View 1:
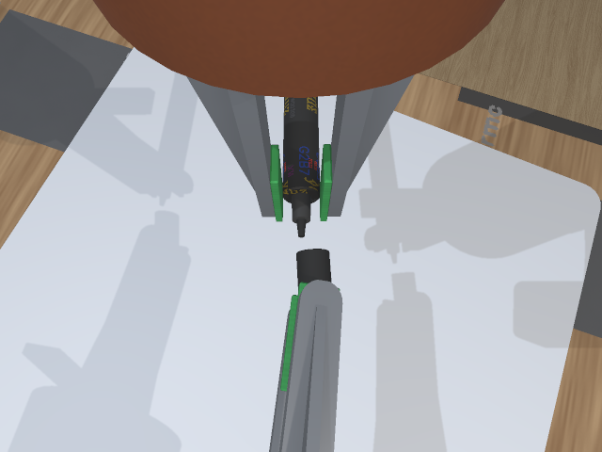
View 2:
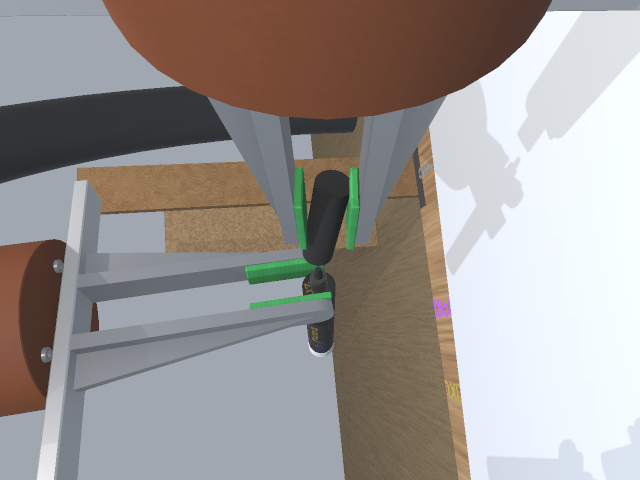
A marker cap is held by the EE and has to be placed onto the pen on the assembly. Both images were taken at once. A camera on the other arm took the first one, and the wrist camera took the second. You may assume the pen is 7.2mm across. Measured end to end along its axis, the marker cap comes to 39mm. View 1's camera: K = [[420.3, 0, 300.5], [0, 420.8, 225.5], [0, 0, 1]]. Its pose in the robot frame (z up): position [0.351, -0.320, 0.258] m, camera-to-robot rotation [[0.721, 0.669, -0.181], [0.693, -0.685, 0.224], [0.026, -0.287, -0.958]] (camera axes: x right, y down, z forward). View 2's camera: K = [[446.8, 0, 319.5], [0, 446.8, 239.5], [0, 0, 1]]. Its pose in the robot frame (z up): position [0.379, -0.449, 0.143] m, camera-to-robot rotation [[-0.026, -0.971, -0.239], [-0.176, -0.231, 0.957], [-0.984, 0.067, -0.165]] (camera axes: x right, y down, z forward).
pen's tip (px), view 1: (301, 236)
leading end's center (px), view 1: (312, 252)
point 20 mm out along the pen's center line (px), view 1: (301, 292)
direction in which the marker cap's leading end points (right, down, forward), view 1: [-0.06, -0.96, 0.26]
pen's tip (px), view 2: (318, 269)
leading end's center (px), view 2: (317, 253)
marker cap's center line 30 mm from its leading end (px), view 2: (329, 202)
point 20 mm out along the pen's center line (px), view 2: (317, 243)
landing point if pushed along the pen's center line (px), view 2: (317, 259)
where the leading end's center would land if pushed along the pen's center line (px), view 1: (312, 237)
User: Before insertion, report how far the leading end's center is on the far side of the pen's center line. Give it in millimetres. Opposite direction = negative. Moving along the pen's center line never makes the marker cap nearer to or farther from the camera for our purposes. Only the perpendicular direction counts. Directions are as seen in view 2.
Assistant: 4
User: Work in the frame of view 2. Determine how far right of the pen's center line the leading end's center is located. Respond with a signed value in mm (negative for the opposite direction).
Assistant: 0
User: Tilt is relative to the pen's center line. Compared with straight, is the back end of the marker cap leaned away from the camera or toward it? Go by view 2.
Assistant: Away from the camera
